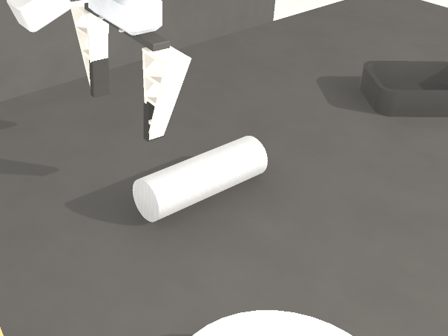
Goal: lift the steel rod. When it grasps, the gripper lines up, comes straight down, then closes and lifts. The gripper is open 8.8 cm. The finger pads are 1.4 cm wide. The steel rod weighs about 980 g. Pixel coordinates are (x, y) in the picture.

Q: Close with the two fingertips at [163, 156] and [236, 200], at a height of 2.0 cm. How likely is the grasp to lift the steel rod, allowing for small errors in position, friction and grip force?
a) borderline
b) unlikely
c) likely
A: a
